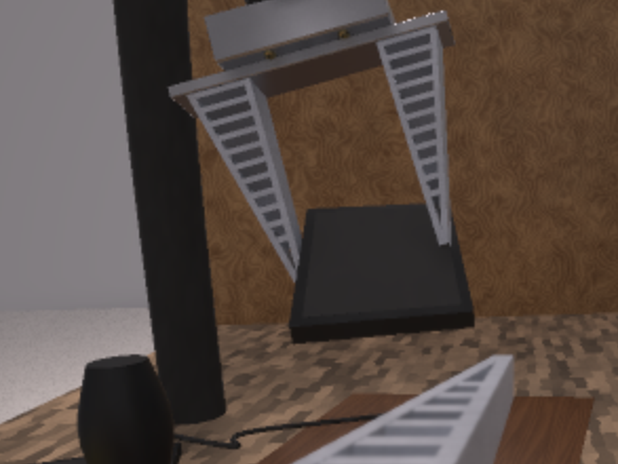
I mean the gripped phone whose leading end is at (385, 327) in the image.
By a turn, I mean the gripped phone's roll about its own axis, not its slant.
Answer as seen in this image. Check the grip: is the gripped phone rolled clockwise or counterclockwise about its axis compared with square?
clockwise

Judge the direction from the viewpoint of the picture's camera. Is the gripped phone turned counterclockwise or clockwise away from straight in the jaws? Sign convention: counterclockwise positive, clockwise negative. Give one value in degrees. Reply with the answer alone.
-15.9

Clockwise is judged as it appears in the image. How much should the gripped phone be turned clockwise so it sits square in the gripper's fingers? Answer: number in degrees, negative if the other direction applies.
-15.9
